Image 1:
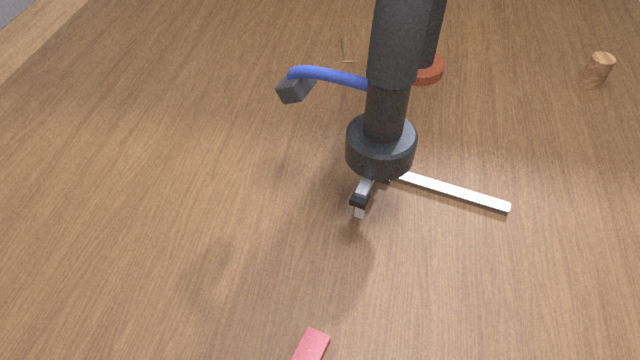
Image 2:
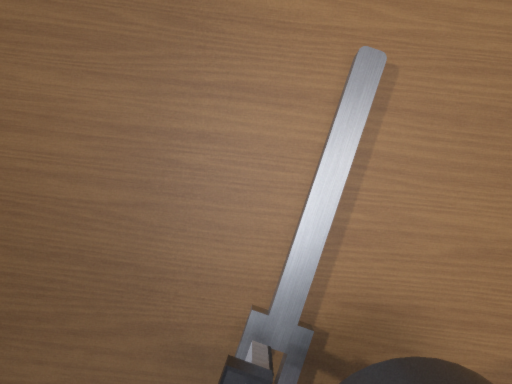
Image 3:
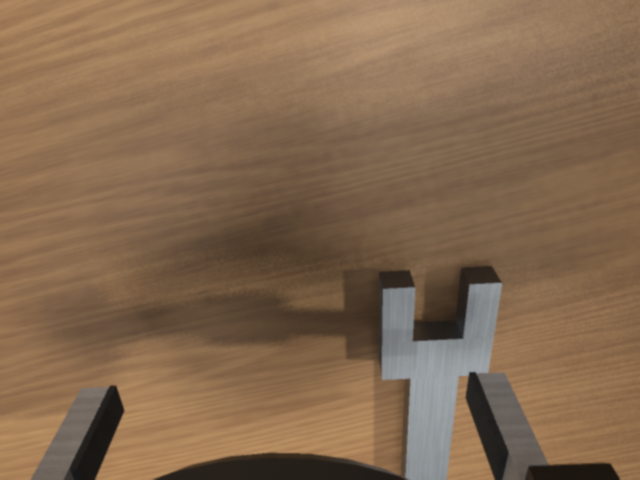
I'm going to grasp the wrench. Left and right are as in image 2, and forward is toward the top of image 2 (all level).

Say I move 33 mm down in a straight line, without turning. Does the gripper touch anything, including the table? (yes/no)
yes
